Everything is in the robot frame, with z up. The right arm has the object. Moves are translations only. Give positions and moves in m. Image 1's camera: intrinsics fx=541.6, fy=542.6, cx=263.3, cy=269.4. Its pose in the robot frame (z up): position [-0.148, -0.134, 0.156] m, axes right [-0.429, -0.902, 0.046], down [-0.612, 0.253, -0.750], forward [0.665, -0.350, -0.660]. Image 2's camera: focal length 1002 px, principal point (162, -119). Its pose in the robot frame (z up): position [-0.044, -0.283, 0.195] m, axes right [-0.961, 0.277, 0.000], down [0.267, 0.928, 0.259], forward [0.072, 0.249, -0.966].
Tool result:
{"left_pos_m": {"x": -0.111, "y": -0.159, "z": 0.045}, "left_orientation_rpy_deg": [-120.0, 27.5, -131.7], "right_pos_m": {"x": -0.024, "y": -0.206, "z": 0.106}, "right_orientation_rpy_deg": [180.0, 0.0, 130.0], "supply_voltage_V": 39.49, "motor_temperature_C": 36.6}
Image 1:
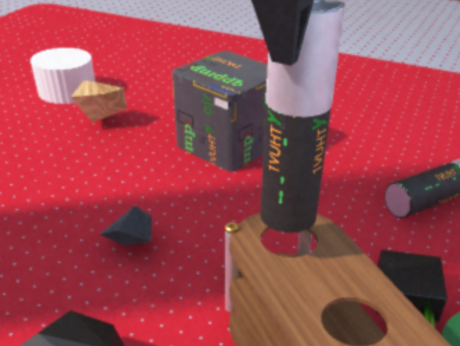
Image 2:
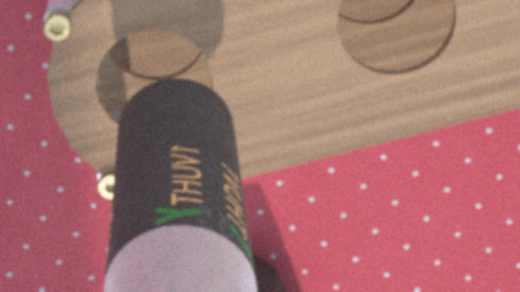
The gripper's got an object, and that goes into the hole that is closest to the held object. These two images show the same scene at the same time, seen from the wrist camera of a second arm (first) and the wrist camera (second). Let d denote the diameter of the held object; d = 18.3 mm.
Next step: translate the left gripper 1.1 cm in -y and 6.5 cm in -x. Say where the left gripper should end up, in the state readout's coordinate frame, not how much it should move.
{"x": -0.176, "y": -0.170, "z": 0.045}

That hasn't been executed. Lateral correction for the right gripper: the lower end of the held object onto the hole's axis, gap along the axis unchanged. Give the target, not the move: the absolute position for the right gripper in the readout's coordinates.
{"x": -0.021, "y": -0.209, "z": 0.106}
